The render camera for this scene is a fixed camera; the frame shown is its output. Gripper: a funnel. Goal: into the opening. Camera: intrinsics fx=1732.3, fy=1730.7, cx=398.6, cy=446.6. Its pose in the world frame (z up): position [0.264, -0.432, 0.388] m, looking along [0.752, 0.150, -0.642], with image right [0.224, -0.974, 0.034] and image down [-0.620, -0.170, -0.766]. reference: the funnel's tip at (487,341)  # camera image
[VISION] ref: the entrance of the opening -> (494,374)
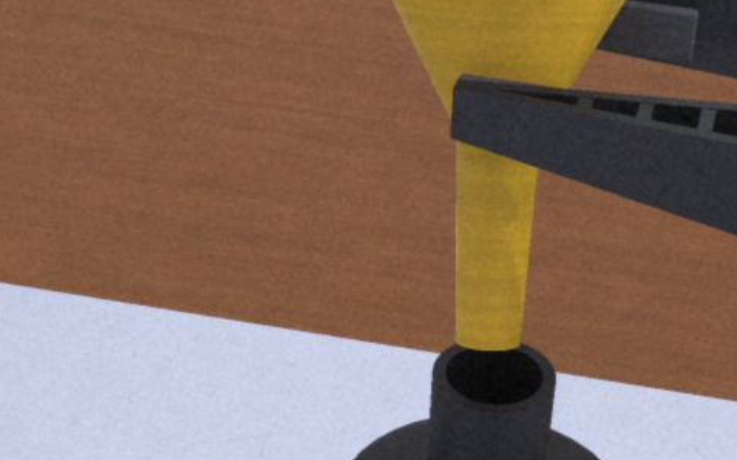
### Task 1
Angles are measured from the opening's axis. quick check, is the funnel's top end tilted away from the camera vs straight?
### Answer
yes
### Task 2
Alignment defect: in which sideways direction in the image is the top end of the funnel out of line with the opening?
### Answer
Left
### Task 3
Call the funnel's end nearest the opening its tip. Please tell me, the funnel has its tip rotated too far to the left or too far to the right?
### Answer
Too far to the right.
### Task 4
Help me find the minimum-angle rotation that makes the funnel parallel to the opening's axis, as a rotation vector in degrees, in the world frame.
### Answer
[5, -20, 0]
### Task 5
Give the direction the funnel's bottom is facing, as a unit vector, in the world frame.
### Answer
[-0.35, -0.08, -0.93]
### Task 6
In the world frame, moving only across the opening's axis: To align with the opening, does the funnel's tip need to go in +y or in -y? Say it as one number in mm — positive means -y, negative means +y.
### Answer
1.7
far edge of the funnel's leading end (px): (488,333)
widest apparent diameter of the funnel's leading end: 65 px
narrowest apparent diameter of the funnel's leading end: 17 px
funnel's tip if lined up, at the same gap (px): (497,343)
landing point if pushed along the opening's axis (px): (485,372)
